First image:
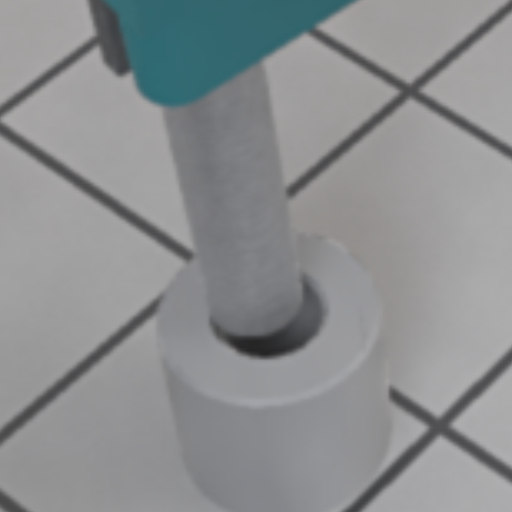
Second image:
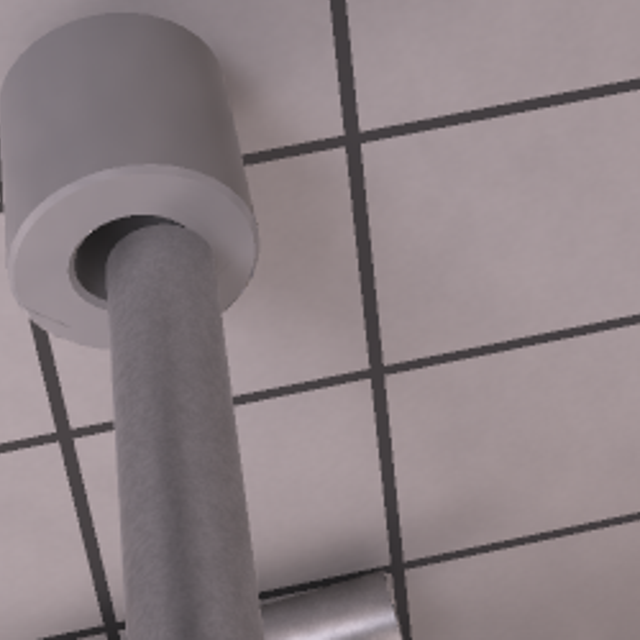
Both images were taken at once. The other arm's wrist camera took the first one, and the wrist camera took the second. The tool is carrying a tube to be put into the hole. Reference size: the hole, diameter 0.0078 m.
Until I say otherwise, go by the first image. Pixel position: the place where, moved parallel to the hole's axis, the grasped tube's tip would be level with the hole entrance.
(255, 299)

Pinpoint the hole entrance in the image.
(269, 312)

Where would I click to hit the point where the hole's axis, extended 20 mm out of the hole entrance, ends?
(242, 127)

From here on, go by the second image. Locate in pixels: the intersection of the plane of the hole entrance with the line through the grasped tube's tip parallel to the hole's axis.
(159, 261)

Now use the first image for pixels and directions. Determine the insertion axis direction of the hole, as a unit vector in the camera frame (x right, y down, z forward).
[-0.06, 0.66, 0.75]

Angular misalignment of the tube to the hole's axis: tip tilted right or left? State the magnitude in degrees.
Right, 1°

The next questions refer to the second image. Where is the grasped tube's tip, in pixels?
(160, 266)

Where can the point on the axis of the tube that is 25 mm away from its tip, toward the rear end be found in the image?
(192, 609)

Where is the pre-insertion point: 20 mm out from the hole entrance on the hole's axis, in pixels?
(173, 539)

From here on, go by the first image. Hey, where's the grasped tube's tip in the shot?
(254, 296)

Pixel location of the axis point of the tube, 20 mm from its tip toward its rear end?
(221, 128)

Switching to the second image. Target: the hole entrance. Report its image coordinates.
(135, 264)

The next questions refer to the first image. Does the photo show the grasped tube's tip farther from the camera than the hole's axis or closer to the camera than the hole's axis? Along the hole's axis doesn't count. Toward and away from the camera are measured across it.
Farther

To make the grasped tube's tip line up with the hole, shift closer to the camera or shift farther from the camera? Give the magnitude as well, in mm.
Closer, 1.3 mm

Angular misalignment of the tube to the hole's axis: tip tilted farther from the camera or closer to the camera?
Farther

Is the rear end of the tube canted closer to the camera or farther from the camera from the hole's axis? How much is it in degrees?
Closer, 4°

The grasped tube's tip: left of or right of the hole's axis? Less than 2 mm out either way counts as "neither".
neither

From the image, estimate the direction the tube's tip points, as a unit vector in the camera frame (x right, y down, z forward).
[-0.05, 0.60, 0.80]

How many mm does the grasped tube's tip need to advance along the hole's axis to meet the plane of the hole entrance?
0.4 mm

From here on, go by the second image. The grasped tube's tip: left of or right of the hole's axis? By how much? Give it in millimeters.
Right, 1.5 mm

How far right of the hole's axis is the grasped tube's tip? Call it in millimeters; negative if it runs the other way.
1.5
